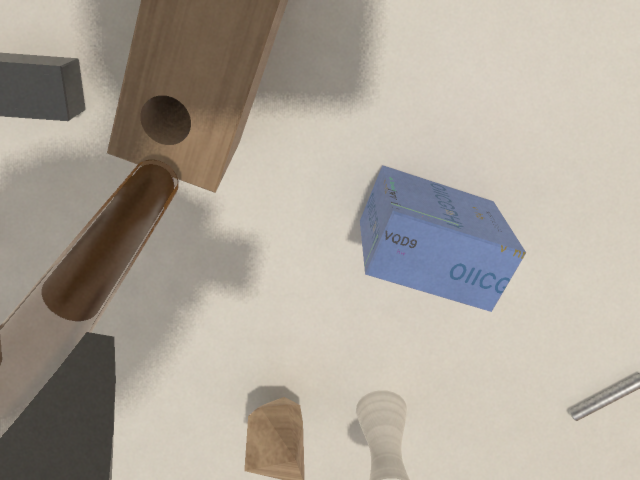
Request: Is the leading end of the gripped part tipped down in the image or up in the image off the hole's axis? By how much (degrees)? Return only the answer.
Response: up, 1°

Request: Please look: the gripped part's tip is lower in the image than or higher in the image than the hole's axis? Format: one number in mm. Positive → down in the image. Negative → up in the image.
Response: 12

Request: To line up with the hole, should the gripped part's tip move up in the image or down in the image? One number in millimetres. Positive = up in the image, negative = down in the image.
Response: 12

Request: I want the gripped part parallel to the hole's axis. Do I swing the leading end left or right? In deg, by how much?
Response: 0°

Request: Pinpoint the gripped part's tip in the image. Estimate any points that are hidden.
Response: (156, 179)

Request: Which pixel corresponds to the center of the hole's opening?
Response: (165, 120)

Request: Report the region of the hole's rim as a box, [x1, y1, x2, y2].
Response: [140, 95, 190, 145]

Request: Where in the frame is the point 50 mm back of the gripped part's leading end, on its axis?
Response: (67, 303)

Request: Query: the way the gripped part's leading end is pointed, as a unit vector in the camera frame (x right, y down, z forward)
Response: [0.02, -0.49, 0.87]

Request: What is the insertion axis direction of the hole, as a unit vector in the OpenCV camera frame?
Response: [0.02, -0.47, 0.88]

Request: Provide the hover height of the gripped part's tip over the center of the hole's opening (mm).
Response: 7 mm

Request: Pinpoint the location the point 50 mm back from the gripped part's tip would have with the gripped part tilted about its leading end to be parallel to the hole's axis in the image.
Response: (66, 297)

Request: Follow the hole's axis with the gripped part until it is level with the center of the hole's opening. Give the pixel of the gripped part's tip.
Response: (164, 169)
